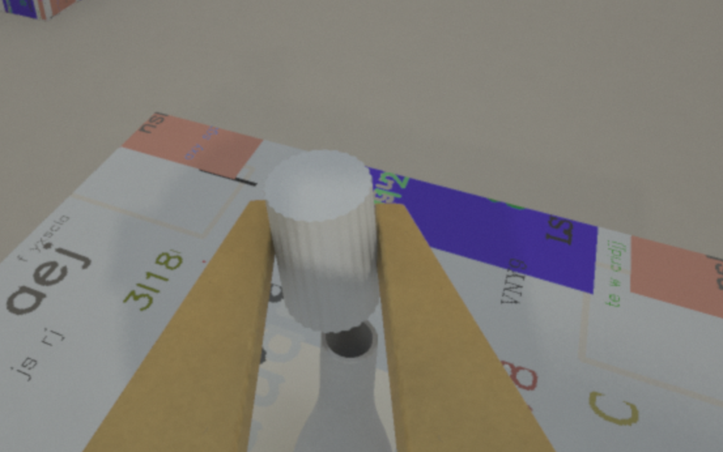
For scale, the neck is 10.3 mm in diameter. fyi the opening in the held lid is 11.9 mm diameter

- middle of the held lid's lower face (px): [332, 291]
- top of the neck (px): [349, 337]
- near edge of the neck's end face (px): [348, 362]
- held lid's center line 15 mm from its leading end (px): [323, 228]
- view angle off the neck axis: 37 degrees
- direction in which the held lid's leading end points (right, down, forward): [0.11, 0.85, 0.51]
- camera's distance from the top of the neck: 13.2 cm
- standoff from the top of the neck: 8.5 mm
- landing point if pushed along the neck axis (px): [331, 323]
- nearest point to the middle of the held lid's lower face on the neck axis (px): [350, 305]

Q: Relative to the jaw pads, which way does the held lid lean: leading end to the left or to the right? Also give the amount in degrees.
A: 6 degrees right

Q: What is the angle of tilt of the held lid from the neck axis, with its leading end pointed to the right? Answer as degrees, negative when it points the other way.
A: 6

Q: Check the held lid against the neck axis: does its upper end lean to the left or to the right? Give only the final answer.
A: left

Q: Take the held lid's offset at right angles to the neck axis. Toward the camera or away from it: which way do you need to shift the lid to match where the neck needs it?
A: Toward

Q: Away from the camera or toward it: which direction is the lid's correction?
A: Toward the camera.
